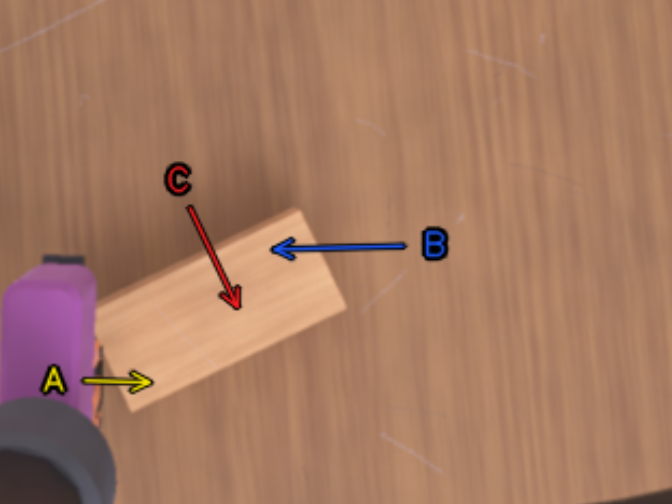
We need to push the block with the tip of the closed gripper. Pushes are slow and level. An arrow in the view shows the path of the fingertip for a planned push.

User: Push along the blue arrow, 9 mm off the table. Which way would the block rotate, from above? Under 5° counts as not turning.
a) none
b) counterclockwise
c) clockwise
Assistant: b
